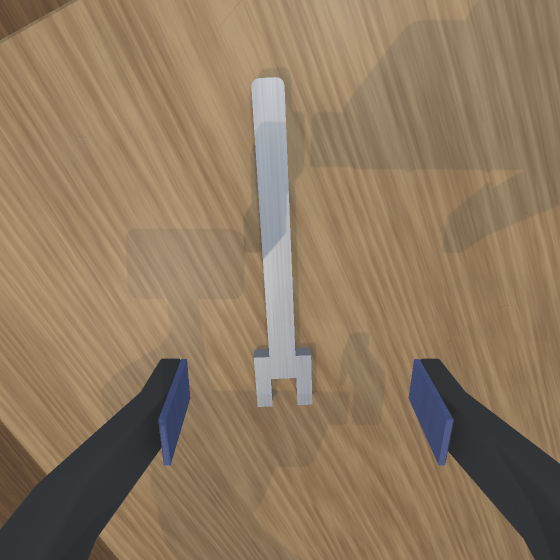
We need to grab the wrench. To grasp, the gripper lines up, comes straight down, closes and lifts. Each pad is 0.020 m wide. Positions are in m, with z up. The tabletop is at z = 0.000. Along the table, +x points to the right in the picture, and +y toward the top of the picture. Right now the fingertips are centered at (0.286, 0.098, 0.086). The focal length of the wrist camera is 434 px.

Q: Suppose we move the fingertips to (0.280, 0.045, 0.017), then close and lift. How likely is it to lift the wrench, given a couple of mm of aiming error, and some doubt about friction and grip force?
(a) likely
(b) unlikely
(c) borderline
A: b

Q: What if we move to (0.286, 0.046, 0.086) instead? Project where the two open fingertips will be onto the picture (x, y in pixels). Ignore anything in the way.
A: (197, 475) and (398, 475)

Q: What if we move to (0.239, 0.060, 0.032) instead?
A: (128, 380) and (292, 380)
